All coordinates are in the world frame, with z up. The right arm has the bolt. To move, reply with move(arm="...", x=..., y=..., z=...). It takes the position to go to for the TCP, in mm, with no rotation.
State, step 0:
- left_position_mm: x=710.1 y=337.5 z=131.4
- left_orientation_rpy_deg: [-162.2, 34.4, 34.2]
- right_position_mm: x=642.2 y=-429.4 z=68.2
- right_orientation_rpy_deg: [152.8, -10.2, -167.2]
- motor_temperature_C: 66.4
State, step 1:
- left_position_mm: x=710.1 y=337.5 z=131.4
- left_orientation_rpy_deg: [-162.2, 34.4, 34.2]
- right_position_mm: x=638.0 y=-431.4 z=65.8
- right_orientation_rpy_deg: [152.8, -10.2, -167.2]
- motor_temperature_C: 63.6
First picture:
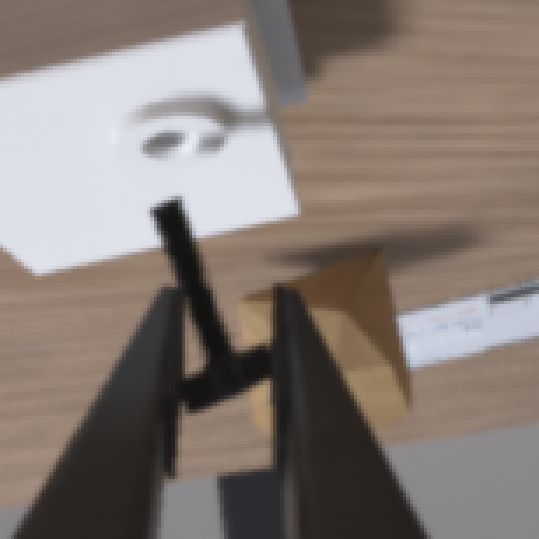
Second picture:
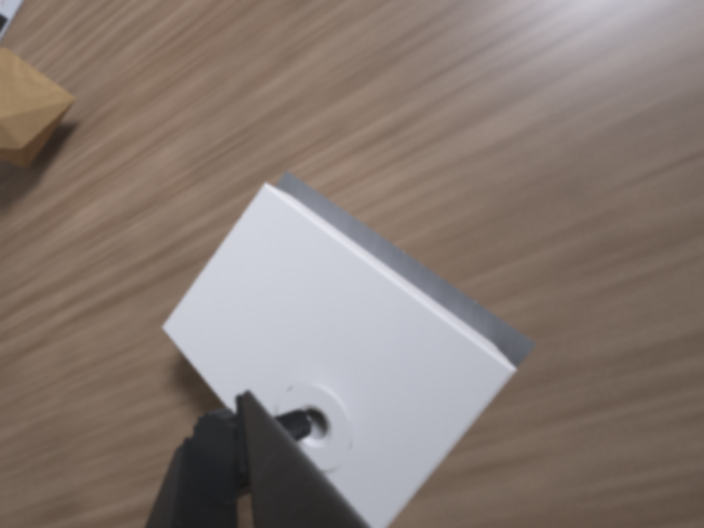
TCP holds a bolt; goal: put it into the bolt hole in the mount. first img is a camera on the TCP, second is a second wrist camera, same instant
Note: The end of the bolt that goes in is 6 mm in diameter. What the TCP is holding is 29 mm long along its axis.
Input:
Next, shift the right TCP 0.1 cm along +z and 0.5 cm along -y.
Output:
move(arm="right", x=638.0, y=-436.4, z=66.8)
